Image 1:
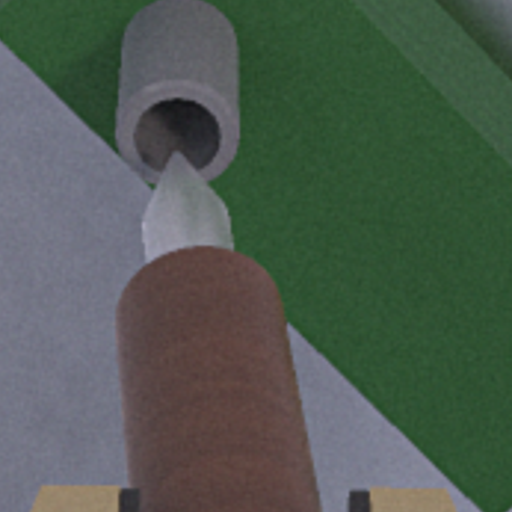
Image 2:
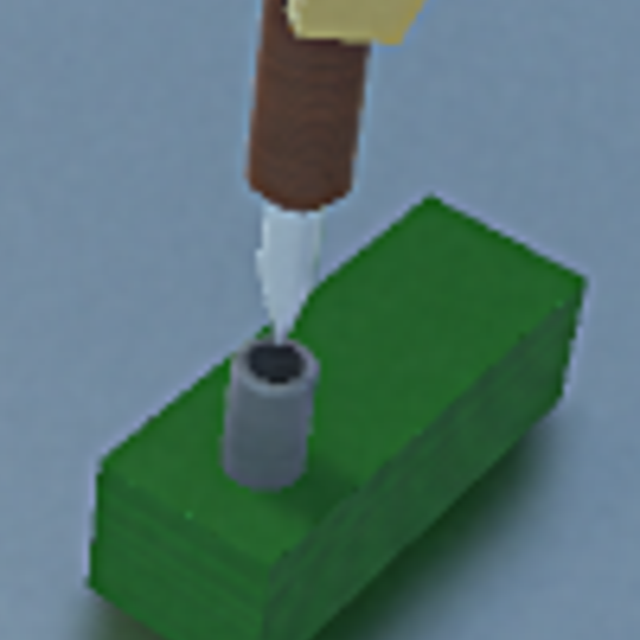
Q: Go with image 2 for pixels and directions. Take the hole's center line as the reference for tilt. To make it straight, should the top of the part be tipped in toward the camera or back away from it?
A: It should be tipped 4.6 degrees in toward the camera.
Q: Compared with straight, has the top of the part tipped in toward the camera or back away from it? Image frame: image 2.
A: It has tipped 4.6 degrees back away from the camera.
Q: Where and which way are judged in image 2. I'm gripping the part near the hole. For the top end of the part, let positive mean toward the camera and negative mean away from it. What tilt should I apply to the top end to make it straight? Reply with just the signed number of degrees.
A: 4.6
